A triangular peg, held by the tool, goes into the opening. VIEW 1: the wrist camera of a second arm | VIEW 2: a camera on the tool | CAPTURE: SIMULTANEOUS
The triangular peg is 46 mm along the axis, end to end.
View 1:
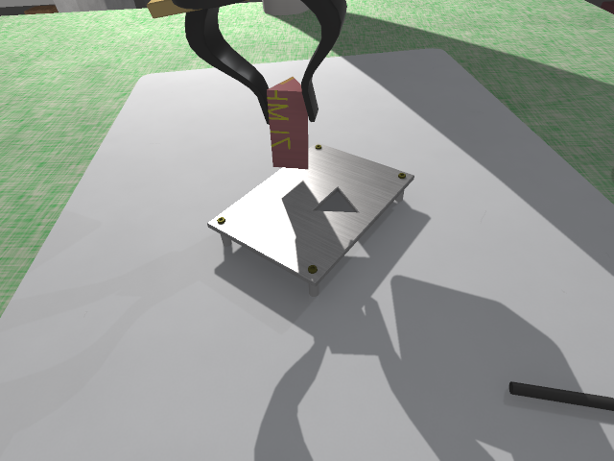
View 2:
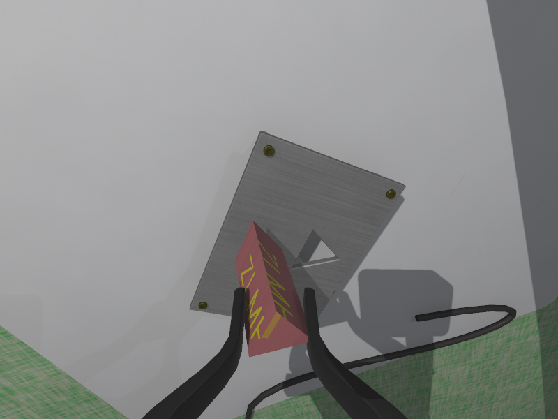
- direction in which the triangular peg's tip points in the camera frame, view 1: [0.01, 0.72, 0.70]
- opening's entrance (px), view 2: [314, 253]
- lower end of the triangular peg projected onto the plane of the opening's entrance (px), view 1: [293, 178]
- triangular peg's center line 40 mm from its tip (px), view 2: [276, 322]
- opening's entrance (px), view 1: [336, 202]
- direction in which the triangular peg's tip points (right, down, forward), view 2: [-0.20, -0.51, 0.84]
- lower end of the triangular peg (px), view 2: [256, 243]
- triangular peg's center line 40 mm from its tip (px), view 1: [289, 96]
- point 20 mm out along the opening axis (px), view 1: [335, 172]
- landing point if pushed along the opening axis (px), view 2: [254, 228]
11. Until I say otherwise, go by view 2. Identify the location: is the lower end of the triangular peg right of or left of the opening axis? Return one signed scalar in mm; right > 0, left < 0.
-23.8
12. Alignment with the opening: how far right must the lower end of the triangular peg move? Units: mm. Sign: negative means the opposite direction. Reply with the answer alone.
23.8
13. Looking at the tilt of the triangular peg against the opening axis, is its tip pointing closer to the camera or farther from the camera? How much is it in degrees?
closer, 1°
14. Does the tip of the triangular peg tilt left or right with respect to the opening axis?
left
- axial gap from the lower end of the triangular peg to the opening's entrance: 11.3 mm
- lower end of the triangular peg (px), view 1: [292, 162]
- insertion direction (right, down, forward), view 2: [-0.15, -0.51, 0.85]
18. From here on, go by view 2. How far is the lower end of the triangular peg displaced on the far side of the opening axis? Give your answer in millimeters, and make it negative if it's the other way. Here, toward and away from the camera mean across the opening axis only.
-25.3
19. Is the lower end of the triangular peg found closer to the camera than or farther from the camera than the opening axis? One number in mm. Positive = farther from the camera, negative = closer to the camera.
-25.3
